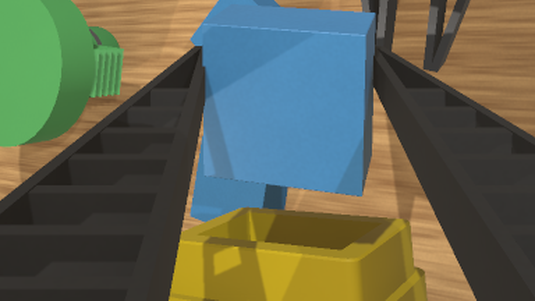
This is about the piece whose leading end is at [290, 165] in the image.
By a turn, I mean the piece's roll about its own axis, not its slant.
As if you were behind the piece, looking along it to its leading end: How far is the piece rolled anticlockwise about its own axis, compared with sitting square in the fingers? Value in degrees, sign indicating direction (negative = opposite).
-15
